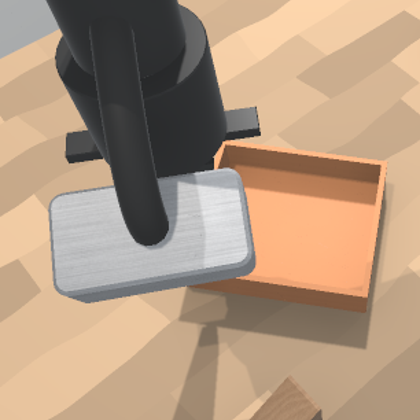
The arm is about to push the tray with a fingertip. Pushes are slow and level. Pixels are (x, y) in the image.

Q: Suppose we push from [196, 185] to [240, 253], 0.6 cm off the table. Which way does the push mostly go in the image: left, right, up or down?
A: down

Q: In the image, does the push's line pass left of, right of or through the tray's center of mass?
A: Left of it

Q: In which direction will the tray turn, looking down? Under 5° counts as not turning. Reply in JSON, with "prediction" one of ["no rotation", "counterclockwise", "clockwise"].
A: {"prediction": "counterclockwise"}
